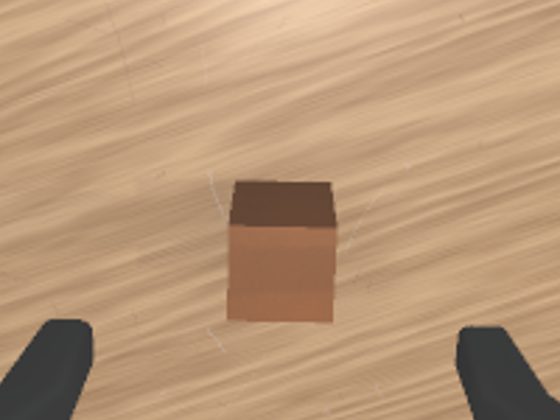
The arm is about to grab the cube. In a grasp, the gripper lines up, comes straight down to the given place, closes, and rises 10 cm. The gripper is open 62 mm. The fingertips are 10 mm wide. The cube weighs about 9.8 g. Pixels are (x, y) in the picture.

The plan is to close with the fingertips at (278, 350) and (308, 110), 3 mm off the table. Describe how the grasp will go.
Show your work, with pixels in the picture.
Way in: clear.
The fingers overlap it by 19 mm from their tips.
Width at the pads: 22 mm
Once gripped, the pads press on it head-on.
Weight: about 9.8 g
Center of mass: (281, 248), 3 mm horizontally from the middle of where it's gripped
The pads can hold that.
Answer: It's held firmly, and lifts cleanly.
